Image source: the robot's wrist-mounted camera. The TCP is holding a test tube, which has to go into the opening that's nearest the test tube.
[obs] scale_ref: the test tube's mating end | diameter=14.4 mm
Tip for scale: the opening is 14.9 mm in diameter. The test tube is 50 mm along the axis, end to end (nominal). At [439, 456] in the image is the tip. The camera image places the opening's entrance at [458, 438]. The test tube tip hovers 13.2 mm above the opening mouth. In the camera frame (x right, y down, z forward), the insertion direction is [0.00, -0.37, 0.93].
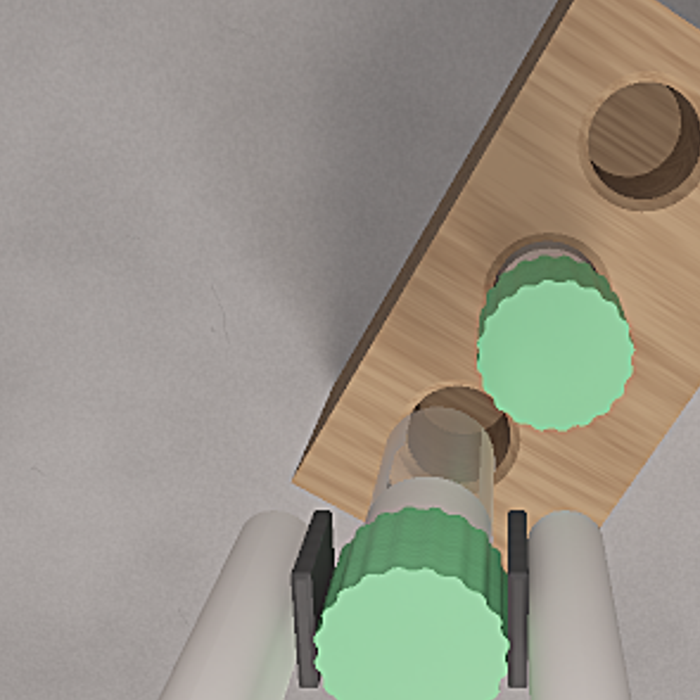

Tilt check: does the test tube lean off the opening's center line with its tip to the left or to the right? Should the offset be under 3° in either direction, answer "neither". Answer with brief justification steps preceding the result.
Tip at [439, 456]
30 mm back along its center line: [425, 559]
If it were straight, that would be at [424, 559]
The difference has a component of 0.4 px to the right
At about 9.35 px/mm, that's 0.4 / 9.35 = 0.0 mm
Its rear end leans asin(0.0 / 30) = 0° that way
=> neither
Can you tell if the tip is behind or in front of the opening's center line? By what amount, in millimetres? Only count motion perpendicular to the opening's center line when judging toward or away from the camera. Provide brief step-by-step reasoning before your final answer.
Tip at [439, 456], opening at [458, 438]
Gap along the axis ≈ 13.2 mm
Pushed straight in, it lands at [444, 422]
Its miss has a component of 15.0 px toward the viewer
Scale that way ≈ 6.63 px/mm
Offset = 15.0 / 6.63 = 2.3 mm
=> 2.3 mm in front
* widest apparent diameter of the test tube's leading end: 99 px
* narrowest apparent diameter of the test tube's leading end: 91 px
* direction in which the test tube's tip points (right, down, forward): [0.00, -0.37, 0.93]
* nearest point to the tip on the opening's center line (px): [454, 474]
